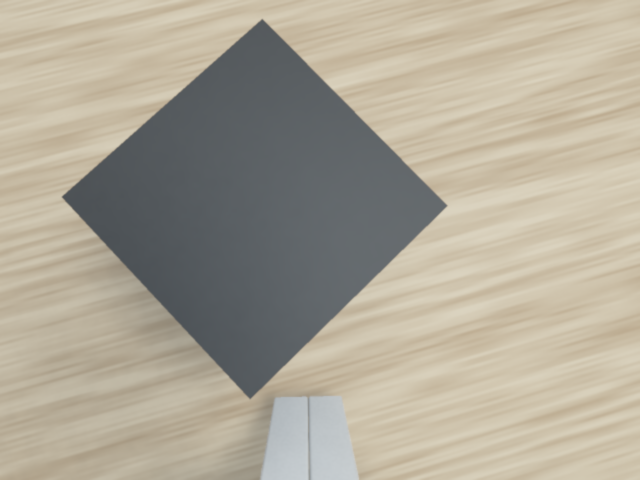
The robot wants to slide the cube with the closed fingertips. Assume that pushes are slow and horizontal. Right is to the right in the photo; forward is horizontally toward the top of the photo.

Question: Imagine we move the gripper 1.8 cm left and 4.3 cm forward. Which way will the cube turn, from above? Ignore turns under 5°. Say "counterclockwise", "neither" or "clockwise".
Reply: clockwise
